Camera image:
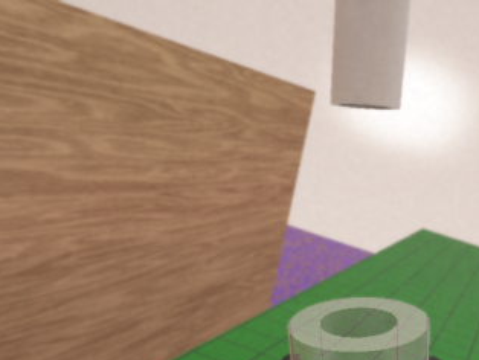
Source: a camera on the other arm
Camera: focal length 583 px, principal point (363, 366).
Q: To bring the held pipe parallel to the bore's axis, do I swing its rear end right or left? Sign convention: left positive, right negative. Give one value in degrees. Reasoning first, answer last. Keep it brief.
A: Leading end at (365, 106)
10 mm back along its center line: (371, 19)
If it were straight, that would be at (363, 17)
The difference has a component of 8.4 px right
At about 8.12 px/mm, that's 8.4 / 8.12 = 1.0 mm
Its rear end leans asin(1.0 / 10) = 6° that way, so its leading end points left
Answer: 6
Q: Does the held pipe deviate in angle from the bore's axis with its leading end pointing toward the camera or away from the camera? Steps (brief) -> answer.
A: If it were straight, the held pipe would be seen about 87° from end-on
It's seen about 94° from end-on
Its rear end leans 94 - 87 = 7° away from the camera, so its leading end points toward the camera
Answer: Toward
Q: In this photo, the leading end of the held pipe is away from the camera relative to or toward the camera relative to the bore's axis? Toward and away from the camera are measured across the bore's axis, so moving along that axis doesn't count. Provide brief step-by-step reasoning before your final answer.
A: Leading end at (365, 106), bore at (358, 321)
Gap along the axis ≈ 28.4 mm
Pushed straight in, it lands at (371, 311)
Its miss has a component of 9.7 px away from the camera
Scale that way ≈ 2.5 px/mm
Offset = 9.7 / 2.5 = 3.9 mm
Answer: Away
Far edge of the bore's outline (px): (358, 307)
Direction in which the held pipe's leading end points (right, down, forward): [-0.07, 0.94, 0.34]
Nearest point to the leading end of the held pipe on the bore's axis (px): (350, 108)
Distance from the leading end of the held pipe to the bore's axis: 4.3 mm
